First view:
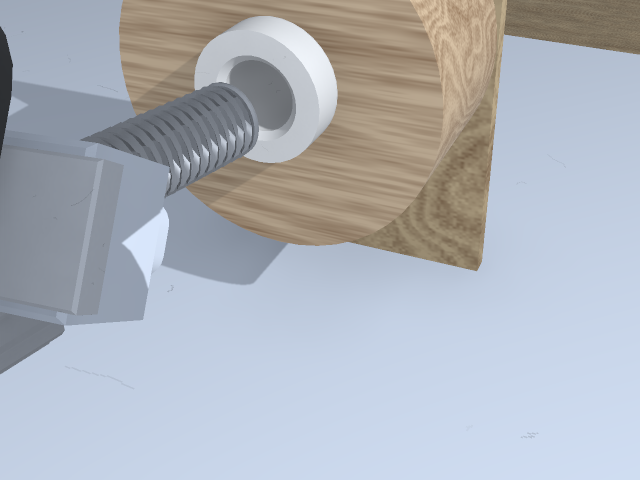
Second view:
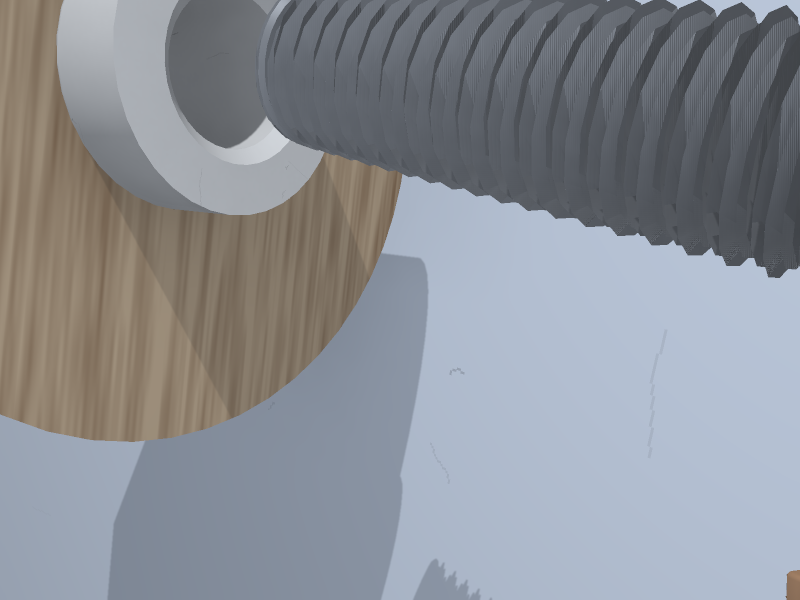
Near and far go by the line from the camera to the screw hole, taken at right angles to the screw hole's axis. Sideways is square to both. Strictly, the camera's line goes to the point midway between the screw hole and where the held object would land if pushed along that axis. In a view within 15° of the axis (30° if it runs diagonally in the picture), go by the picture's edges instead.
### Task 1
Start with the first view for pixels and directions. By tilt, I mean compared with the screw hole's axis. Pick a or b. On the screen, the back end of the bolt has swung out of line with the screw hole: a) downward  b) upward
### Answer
b

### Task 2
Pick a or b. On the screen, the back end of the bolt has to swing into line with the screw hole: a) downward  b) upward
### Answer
a

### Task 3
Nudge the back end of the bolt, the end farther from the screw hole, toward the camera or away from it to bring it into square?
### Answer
Toward the camera

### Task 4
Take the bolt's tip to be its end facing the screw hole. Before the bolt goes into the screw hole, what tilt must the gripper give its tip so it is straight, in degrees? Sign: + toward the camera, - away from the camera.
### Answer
-5°

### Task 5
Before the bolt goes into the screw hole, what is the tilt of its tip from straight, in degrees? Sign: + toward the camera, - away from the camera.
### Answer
+5°
